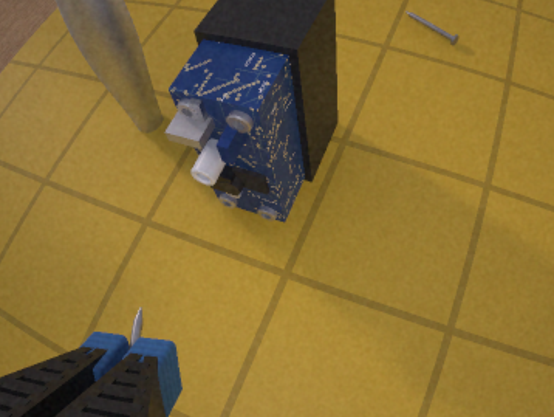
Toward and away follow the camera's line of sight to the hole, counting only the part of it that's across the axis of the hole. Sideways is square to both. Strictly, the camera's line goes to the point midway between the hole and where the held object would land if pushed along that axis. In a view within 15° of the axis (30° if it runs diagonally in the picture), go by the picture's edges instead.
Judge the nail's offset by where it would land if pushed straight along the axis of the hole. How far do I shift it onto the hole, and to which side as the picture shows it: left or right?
0.9 mm to the left
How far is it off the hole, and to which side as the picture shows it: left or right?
0.9 mm to the right
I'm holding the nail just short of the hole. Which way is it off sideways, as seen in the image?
Right.
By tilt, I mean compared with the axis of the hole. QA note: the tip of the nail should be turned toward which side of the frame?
Right
